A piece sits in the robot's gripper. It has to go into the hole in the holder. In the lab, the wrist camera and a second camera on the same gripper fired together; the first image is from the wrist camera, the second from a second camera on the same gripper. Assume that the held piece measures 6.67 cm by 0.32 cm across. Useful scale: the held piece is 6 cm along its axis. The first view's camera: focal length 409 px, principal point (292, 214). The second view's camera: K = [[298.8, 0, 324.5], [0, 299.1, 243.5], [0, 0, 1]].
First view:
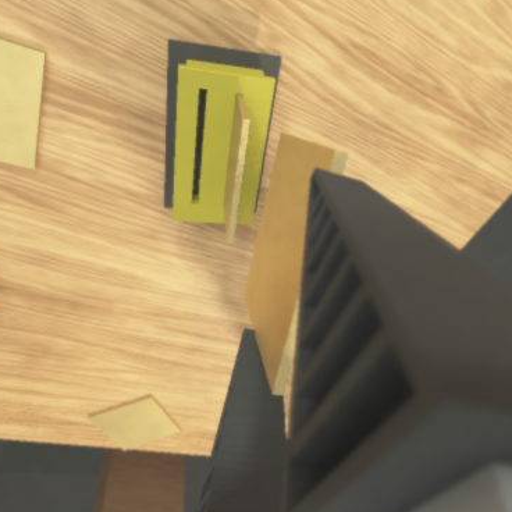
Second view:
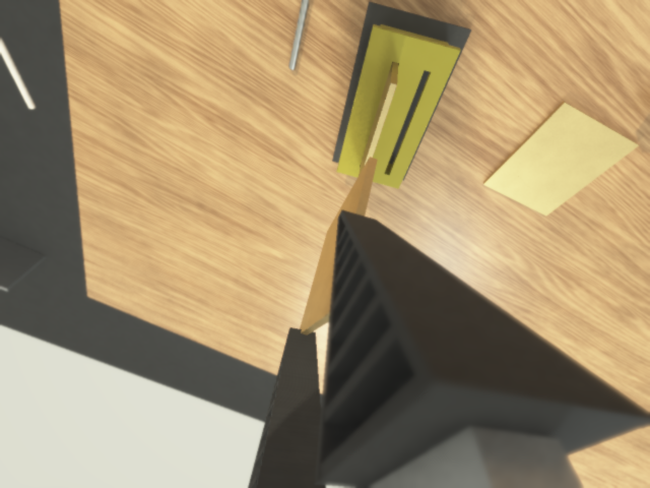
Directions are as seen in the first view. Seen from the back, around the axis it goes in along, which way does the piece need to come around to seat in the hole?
Counterclockwise
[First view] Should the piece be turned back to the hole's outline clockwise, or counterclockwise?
counterclockwise
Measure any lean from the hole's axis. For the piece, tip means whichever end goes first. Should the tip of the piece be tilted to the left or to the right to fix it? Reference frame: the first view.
The tip should be tilted to the right.
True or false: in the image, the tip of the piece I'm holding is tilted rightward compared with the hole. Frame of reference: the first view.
False
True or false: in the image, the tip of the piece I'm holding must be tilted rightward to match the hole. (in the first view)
True
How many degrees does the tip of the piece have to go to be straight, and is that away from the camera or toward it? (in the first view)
18.4°, toward the camera
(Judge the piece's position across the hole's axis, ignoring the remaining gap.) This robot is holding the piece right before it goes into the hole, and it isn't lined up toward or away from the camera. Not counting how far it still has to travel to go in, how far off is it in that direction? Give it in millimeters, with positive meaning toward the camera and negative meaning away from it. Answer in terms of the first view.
+4.6 mm
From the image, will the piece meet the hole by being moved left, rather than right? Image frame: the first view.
Yes
